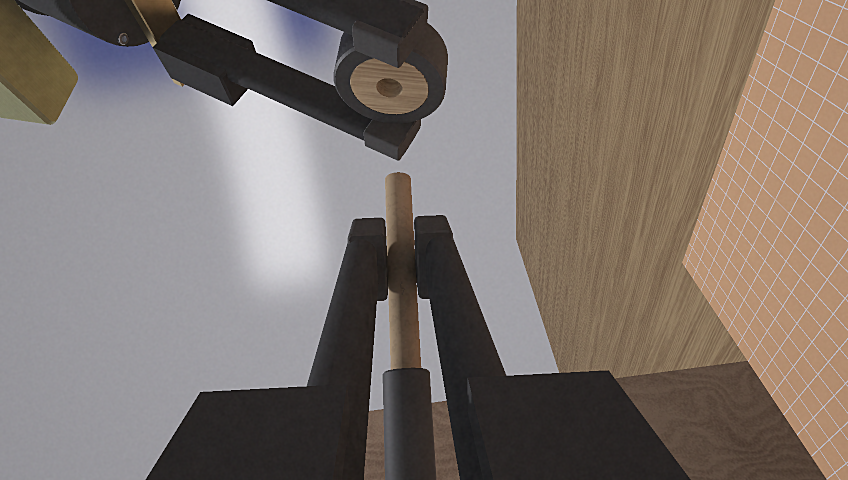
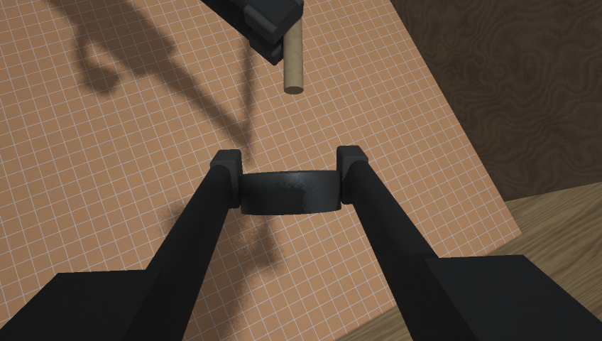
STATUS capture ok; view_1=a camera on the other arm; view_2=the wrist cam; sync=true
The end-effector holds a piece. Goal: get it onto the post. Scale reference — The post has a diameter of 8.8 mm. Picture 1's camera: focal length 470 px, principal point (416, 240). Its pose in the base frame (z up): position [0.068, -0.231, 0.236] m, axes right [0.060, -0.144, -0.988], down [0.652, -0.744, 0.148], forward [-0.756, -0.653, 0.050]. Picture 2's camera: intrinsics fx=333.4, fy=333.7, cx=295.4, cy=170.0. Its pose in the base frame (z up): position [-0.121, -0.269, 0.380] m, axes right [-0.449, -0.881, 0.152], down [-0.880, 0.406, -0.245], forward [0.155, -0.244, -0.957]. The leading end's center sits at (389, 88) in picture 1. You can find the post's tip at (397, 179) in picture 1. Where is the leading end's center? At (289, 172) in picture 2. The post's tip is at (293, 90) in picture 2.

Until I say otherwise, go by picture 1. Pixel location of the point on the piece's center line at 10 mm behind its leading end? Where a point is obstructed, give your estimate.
(392, 67)
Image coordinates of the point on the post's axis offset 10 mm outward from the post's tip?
(396, 154)
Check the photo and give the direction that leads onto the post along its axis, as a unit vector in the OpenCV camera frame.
[0.05, 0.92, -0.40]
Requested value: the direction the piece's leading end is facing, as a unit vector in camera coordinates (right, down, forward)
[-0.09, 0.90, -0.42]
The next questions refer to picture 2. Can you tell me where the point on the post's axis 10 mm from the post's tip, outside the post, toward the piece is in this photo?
(294, 112)
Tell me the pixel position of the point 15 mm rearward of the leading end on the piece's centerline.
(291, 209)
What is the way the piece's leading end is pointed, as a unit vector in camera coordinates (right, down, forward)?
[-0.04, -1.00, 0.04]
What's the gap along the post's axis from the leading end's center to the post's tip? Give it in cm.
3.72 cm
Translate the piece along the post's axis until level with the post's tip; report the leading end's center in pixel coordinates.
(288, 88)
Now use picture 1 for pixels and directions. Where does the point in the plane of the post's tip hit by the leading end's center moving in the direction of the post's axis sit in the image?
(392, 175)
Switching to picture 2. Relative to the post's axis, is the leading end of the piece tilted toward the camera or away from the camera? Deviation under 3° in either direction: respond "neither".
Toward
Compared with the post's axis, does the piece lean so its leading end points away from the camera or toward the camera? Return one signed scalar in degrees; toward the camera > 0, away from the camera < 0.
8
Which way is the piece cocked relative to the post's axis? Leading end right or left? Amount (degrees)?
Left, 1°
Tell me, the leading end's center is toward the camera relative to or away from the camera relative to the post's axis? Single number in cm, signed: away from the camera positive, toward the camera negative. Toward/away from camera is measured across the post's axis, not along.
-0.17
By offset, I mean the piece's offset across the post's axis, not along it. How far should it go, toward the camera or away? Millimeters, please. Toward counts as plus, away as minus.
-1.7 mm
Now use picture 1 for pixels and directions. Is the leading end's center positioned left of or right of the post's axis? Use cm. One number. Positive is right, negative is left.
-0.17
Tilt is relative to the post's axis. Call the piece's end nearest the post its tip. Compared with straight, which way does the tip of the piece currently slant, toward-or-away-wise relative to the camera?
Toward the camera
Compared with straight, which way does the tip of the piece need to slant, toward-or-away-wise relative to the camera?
Away from the camera
